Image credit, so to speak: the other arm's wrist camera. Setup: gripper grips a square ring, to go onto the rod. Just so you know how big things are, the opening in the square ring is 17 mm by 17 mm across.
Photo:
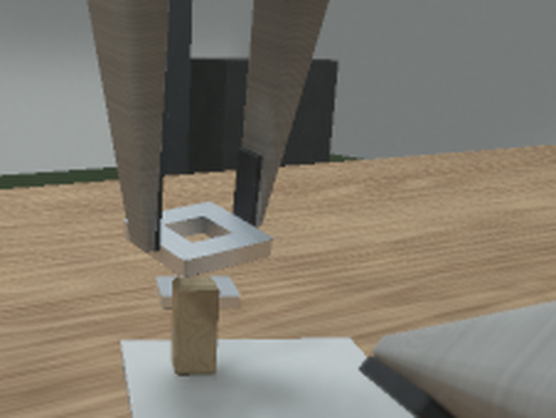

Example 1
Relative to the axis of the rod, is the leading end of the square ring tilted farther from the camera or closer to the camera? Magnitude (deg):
Farther, 11 degrees

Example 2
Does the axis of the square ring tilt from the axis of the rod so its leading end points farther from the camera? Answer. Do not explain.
Yes

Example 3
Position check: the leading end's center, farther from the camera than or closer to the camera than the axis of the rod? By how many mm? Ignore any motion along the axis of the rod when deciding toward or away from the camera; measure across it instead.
Can't tell exactly from this view: probably between 4.0 mm closer and 10.0 mm farther. A closer look or another angle would help.

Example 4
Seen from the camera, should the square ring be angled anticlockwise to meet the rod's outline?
No

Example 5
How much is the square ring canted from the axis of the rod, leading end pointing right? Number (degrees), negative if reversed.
-2

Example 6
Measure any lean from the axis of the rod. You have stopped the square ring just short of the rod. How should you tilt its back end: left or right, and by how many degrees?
Left, 2°
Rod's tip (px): (195, 280)
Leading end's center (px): (196, 246)
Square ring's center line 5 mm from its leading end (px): (197, 232)
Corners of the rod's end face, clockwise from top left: (177, 276), (209, 276), (214, 284), (181, 284)
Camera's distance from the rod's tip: 32.1 cm
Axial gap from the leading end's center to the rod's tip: 11.6 mm
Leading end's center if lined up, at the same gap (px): (196, 246)
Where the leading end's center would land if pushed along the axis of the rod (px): (195, 280)
